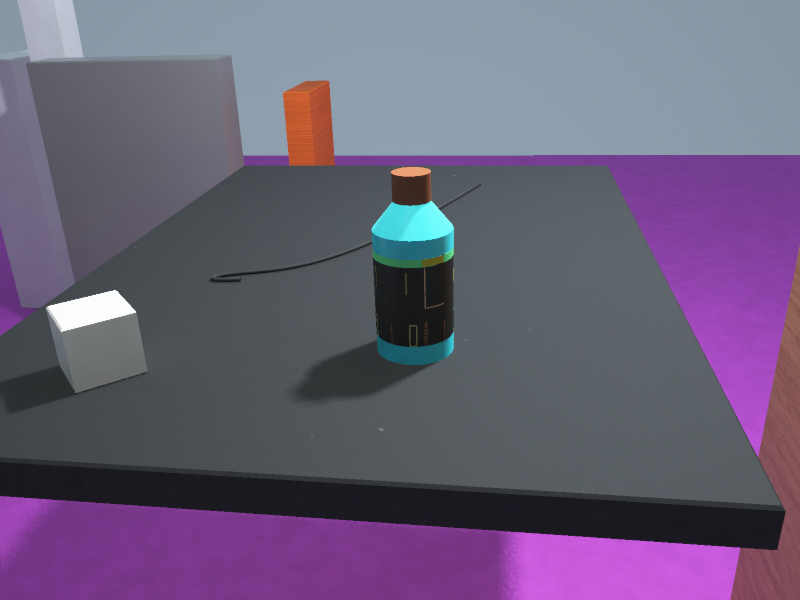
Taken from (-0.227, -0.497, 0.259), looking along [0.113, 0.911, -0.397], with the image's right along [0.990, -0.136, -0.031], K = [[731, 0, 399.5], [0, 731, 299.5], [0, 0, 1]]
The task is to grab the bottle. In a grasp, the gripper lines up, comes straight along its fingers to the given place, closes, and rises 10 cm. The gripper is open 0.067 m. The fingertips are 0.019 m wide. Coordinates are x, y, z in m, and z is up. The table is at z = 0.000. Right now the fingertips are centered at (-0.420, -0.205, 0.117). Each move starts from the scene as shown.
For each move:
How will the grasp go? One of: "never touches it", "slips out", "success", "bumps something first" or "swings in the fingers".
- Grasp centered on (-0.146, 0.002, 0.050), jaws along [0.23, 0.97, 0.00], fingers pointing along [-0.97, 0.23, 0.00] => success
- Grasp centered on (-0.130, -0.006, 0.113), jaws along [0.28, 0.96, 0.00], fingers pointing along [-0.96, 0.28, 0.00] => never touches it
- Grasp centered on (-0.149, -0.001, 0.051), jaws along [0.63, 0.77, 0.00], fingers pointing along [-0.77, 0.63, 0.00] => success
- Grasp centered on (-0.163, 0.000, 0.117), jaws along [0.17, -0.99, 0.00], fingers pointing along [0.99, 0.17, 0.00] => slips out
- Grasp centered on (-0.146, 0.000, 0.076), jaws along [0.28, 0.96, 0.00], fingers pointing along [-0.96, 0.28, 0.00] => success
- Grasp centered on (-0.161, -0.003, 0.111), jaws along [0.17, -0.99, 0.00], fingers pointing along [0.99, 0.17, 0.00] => slips out
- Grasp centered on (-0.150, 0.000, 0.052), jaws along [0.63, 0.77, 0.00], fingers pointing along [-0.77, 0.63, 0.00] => success
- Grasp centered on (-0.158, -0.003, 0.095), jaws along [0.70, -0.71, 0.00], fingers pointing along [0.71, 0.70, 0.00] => success
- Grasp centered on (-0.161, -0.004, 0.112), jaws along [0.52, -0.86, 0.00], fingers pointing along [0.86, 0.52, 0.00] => slips out
